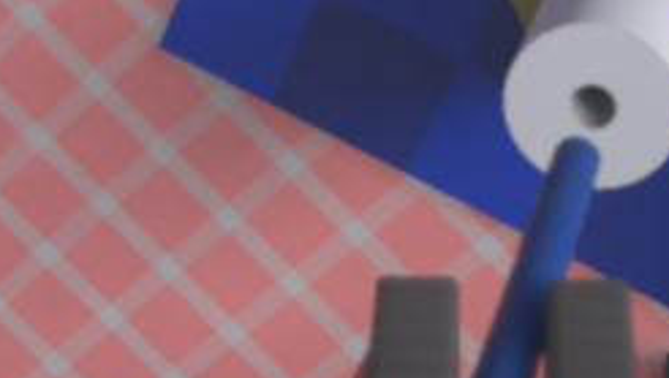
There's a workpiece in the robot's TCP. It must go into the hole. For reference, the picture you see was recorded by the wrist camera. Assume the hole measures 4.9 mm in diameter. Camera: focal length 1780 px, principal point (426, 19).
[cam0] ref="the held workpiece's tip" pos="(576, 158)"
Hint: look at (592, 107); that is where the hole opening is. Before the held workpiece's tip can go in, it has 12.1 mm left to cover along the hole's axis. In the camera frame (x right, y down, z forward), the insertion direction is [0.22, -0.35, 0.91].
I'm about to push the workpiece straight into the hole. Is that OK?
Yes. It's lined up and straight, so slide it straight in.
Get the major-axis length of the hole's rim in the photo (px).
49
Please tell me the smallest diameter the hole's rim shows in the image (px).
44
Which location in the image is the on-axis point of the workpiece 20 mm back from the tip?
(543, 258)
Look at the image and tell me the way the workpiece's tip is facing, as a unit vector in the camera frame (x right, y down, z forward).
[0.22, -0.35, 0.91]
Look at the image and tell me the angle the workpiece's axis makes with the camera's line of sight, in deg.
26
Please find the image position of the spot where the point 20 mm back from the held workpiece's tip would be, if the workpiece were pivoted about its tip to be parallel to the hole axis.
(543, 259)
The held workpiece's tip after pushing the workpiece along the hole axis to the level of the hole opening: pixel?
(593, 107)
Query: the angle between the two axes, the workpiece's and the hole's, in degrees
0
